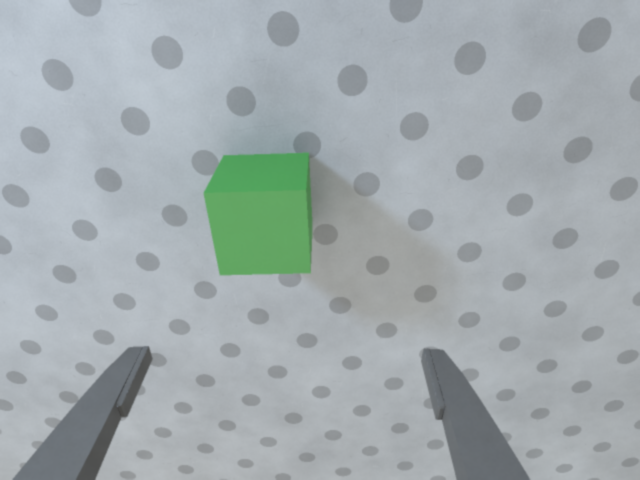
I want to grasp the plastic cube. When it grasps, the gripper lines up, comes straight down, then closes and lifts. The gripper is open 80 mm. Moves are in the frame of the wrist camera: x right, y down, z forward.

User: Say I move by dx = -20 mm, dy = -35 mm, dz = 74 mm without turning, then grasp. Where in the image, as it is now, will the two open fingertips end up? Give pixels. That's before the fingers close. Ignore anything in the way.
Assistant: (169, 237) and (340, 238)

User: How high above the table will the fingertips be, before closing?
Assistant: 55 mm

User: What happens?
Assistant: The fingers miss it, and close on air.

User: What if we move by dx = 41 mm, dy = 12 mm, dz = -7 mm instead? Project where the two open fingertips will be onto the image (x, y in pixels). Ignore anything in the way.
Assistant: (287, 399) and (574, 402)

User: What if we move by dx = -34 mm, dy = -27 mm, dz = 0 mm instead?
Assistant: (35, 259) and (305, 261)

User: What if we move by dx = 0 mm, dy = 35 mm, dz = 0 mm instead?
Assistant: (151, 469) and (421, 471)

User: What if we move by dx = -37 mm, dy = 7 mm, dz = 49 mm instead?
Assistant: (107, 336) and (302, 338)
